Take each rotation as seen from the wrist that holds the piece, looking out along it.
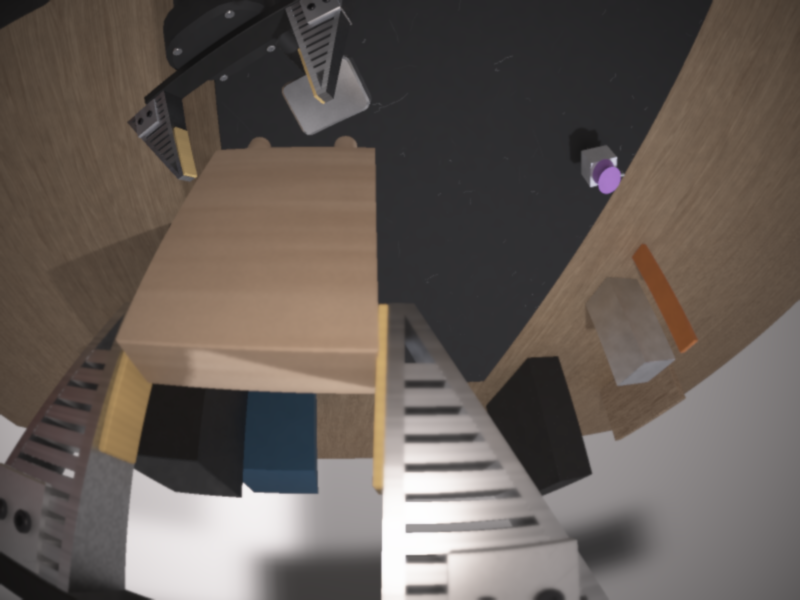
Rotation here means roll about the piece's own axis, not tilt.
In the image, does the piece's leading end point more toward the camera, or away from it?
Away
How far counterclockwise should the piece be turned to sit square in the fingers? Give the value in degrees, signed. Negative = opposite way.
5
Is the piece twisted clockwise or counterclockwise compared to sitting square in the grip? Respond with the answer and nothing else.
Clockwise
